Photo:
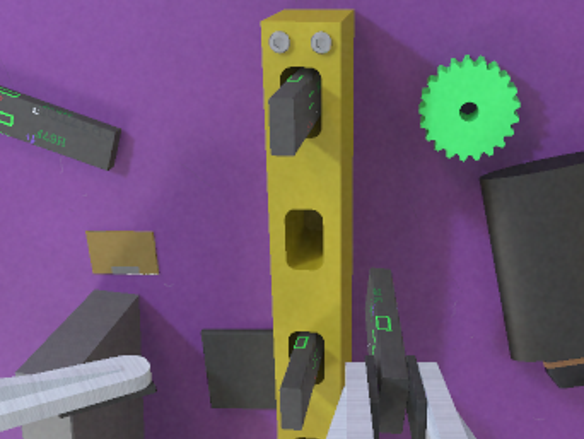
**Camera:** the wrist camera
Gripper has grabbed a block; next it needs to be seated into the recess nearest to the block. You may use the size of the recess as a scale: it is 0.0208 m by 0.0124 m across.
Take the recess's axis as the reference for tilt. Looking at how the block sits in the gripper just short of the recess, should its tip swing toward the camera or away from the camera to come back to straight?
Its tip should swing 3° toward the camera.

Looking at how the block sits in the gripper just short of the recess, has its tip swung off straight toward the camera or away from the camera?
Its tip has swung 3° away from the camera.

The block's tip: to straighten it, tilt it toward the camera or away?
Toward, by 3°.

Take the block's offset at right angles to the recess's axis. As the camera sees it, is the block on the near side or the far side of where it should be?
the far side

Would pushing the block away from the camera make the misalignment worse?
Yes

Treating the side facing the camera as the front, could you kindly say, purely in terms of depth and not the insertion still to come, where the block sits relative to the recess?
Behind it

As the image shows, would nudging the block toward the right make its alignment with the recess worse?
Yes

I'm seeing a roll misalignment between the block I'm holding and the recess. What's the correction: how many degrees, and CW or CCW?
6° CCW

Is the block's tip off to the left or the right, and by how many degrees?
The left, 6°

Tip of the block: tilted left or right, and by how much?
Left by 6°

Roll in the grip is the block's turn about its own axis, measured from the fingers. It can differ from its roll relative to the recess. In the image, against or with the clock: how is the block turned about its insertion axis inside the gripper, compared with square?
with the clock
